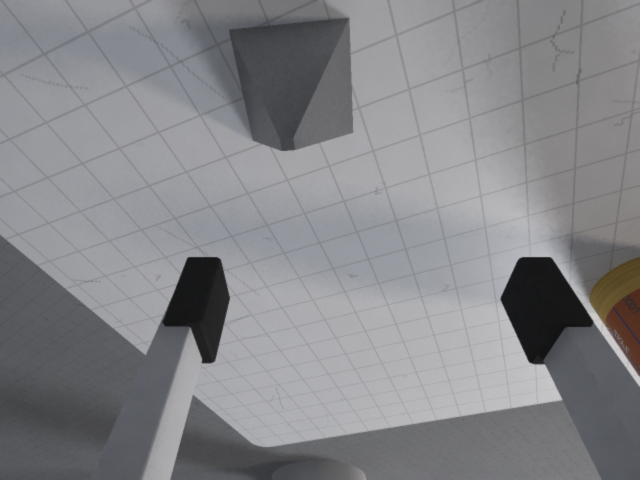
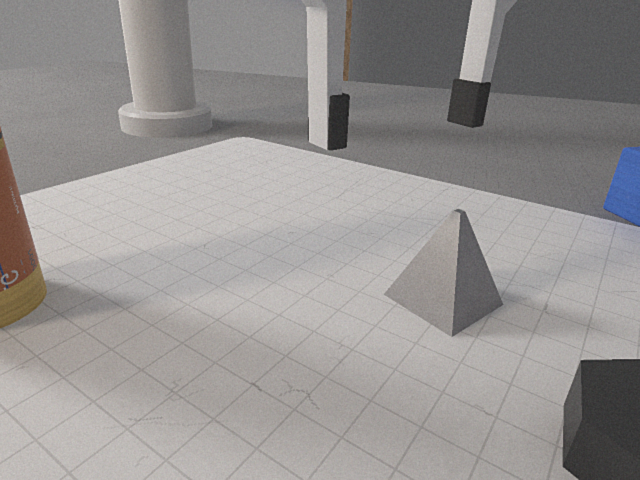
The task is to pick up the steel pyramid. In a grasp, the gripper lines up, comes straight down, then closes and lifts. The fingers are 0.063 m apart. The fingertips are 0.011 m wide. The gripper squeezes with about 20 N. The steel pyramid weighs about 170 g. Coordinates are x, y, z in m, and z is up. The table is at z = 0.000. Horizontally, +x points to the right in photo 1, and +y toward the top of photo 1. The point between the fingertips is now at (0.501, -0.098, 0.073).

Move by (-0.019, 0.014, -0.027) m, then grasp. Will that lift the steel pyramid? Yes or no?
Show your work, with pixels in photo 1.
Open fingertips: (161, 164) and (409, 164)
Their height above the table: 0.045 m
Way in: clear.
Between the pads: nothing. They close 0.002 m short of it.
Answer: No

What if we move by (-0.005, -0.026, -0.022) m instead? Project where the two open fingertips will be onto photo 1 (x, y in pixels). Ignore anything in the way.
(236, 285) and (438, 285)

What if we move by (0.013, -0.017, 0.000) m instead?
(288, 326) and (537, 326)
